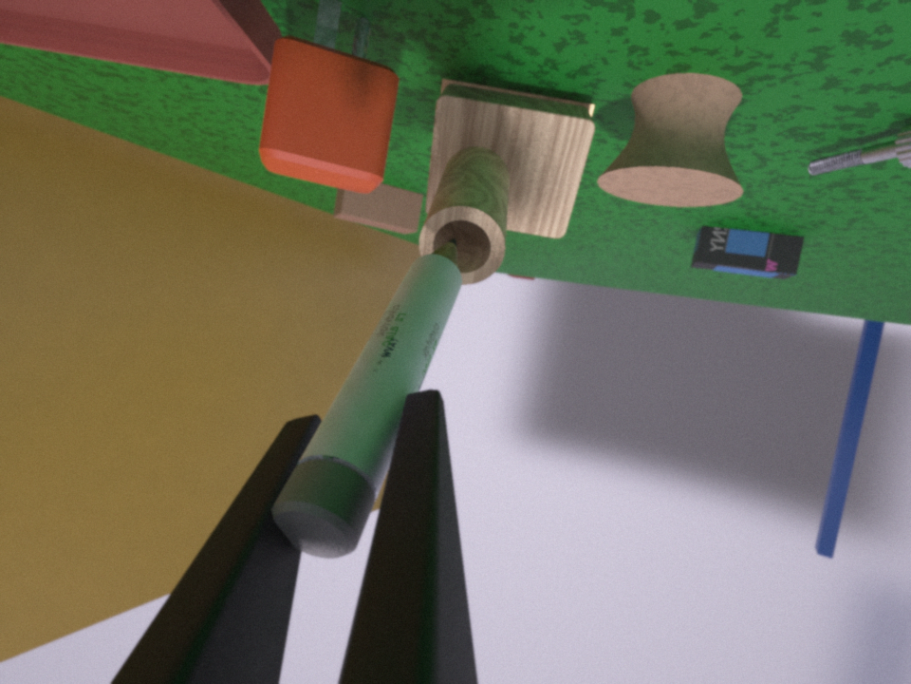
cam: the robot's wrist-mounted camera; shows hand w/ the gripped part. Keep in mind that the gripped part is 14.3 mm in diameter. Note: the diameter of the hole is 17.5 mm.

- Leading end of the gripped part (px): [454, 240]
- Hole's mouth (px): [461, 247]
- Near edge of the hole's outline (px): [468, 220]
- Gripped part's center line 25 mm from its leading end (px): [432, 284]
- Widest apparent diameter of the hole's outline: 58 px
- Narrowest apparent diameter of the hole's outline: 52 px
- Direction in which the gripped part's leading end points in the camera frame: [0.22, -0.61, 0.76]
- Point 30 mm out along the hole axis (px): [450, 300]
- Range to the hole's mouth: 16.0 cm
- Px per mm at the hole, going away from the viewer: 3.0
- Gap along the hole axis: 1.5 mm
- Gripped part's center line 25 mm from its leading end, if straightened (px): [443, 283]
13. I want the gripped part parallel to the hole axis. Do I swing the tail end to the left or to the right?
Right
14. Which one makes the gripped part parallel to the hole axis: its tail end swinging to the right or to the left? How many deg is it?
6° right
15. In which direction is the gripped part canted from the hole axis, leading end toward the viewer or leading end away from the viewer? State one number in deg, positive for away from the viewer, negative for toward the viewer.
-3
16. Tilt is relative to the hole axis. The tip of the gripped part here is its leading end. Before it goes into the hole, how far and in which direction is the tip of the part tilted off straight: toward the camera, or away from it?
3° toward the camera
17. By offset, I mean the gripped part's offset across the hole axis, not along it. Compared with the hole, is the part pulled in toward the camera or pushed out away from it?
Pulled in
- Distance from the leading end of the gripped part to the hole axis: 3.7 mm
